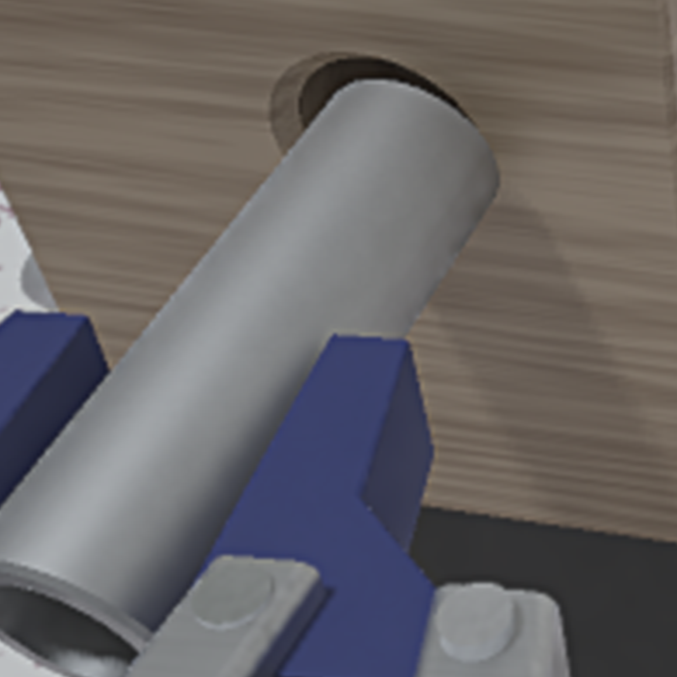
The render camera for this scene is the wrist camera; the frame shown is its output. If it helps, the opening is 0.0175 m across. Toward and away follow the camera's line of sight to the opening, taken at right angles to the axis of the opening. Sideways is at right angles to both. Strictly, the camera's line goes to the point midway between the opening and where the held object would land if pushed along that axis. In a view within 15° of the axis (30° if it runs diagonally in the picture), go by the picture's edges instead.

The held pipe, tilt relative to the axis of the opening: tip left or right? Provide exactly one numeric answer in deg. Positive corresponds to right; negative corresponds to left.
2

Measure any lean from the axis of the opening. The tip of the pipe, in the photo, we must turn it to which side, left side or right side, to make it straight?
left

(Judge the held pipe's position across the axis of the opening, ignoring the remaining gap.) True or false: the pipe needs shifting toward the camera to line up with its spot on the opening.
False

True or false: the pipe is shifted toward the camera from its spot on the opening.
True

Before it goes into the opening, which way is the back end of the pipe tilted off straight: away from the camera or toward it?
The back end is tilted 7° away from the camera.

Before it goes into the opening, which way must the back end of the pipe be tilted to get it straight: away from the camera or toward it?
The back end must be tilted 7° toward the camera.
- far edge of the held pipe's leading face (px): (384, 194)

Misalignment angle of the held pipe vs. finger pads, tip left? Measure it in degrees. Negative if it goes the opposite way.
-10
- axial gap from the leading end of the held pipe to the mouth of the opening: 1.2 mm
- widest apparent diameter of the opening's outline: 195 px
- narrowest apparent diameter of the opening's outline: 127 px
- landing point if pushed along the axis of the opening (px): (419, 142)
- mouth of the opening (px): (380, 145)
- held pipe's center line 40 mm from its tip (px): (149, 516)
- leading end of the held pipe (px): (413, 150)
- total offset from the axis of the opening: 4.1 mm
